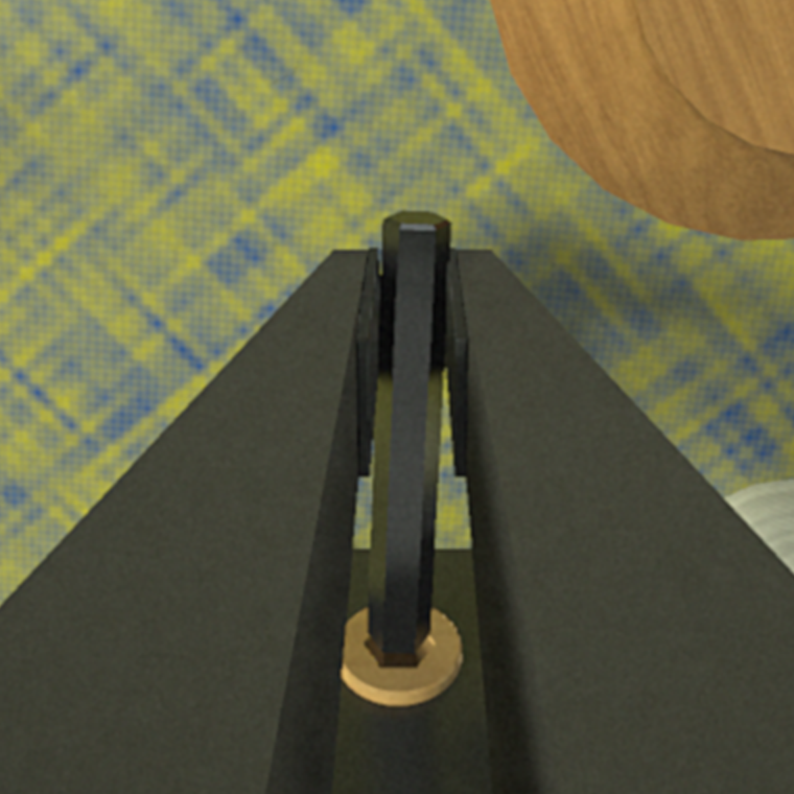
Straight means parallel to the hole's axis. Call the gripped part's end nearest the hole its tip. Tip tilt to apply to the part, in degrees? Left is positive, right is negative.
-2°
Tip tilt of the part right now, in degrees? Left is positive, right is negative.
+2°
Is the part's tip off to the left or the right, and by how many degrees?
The left, 2°
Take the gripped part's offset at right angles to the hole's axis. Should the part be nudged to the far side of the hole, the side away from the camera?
Yes
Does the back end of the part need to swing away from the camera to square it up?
No
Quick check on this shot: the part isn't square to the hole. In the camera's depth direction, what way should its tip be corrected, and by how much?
Away from the camera, 3°
